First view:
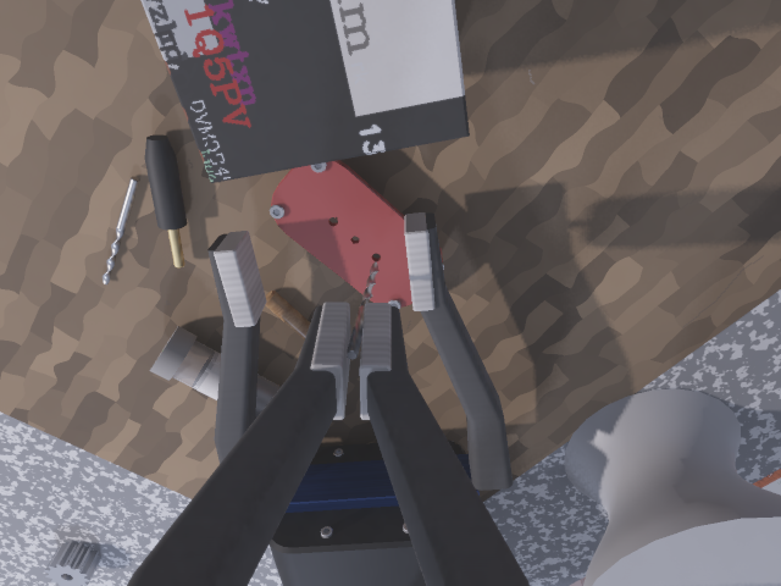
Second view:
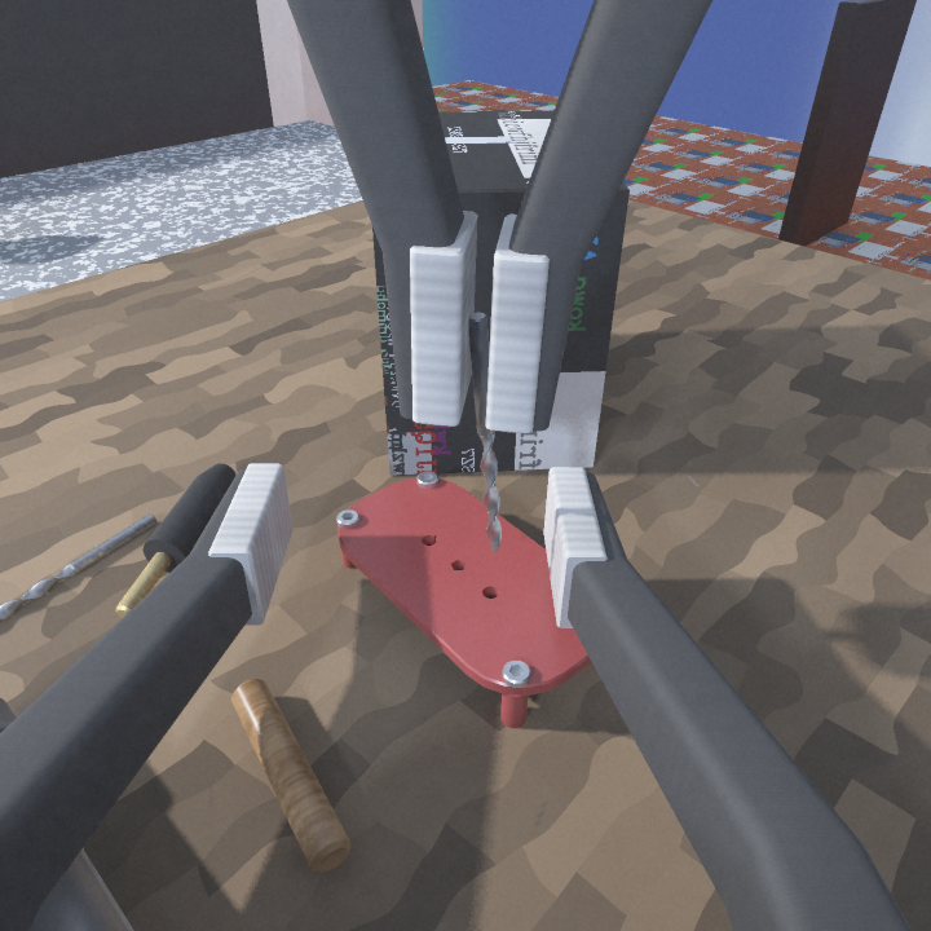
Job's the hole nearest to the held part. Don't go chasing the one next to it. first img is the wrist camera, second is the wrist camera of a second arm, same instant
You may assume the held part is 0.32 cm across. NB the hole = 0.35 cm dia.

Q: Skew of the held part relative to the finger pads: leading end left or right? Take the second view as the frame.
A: Right

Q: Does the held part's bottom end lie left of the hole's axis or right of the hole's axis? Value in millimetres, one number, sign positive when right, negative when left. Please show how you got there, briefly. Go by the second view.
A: Leading end at (494, 546), hole at (490, 592)
Gap along the axis ≈ 10.7 mm
Pushed straight in, it lands at (493, 584)
Its miss has a component of 2.6 px right
Scale that way ≈ 4.8 px/mm
Offset = 2.6 / 4.8 = 0.5 mm
So: 0.5

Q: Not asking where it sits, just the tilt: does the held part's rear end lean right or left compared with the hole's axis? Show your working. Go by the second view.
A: Leading end at (494, 546)
50 mm back along its center line: (477, 318)
If it were straight, that would be at (503, 318)
The difference has a component of 25.8 px left
At about 6.19 px/mm, that's 25.8 / 6.19 = 4.2 mm
Its rear end leans asin(4.2 / 50) = 5° that way, so its leading end points right
So: Left

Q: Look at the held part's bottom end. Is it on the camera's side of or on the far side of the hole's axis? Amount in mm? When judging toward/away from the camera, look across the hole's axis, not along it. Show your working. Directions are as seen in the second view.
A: The second view: leading end at (494, 546), hole at (490, 592)
The first view: leading end at (375, 265), hole at (376, 257)
Let g be the gap along the axis, d the offset away from the second view's camera, and s the offset to the right in the second view
s ≈ 0.5 mm
In the second view it looks 9.1 mm out along the axis: 0.69 g + 0.72 d = 9.1
In the first view it looks 2.9 mm out along the axis: 0.47 g - 0.87 d - 0.15 s = 2.9
Solving: g = 10.7 mm, d = 2.4 mm
So: 2.4 mm to the far side
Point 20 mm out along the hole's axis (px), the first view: (373, 285)
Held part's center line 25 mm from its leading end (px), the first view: (365, 304)
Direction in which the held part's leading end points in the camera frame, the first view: [0.11, -0.54, 0.83]
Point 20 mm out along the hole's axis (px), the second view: (493, 519)
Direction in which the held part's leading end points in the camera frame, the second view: [0.08, 0.80, 0.59]
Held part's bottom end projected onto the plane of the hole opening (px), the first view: (377, 251)
